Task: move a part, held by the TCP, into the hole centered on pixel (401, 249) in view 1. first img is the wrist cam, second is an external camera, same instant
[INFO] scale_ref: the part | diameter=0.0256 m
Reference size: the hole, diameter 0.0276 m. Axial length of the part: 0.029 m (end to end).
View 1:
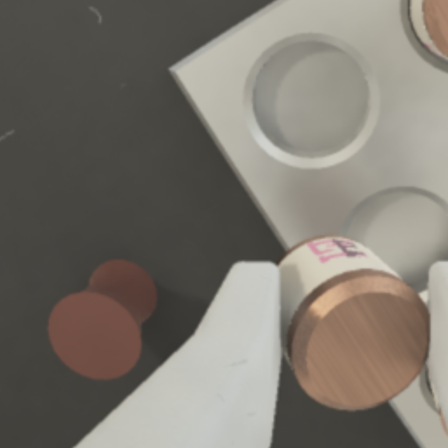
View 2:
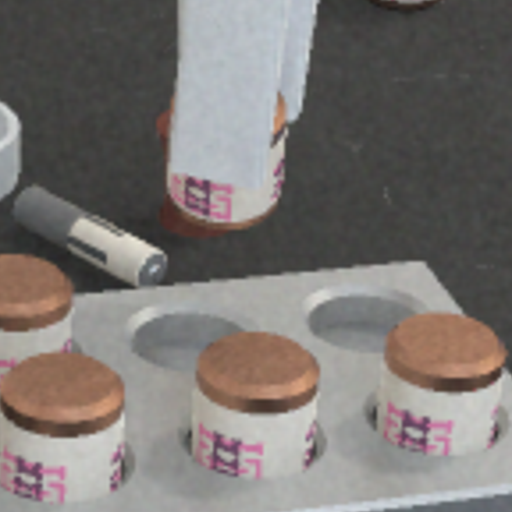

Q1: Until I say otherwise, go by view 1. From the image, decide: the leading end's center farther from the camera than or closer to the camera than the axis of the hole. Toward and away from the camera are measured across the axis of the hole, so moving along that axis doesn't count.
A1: closer

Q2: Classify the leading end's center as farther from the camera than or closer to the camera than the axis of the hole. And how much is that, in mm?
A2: closer, 3.7 mm

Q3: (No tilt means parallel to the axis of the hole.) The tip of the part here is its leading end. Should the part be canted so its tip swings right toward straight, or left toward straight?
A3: Right

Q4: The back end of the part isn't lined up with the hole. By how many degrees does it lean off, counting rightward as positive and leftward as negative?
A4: +15°
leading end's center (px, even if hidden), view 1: (322, 291)
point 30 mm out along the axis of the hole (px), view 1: (418, 299)
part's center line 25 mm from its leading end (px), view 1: (361, 341)
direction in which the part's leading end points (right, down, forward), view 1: [-0.26, -0.18, 0.95]
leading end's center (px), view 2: (223, 197)
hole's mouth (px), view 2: (193, 336)
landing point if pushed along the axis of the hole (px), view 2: (215, 296)
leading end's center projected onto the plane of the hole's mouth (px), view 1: (322, 248)
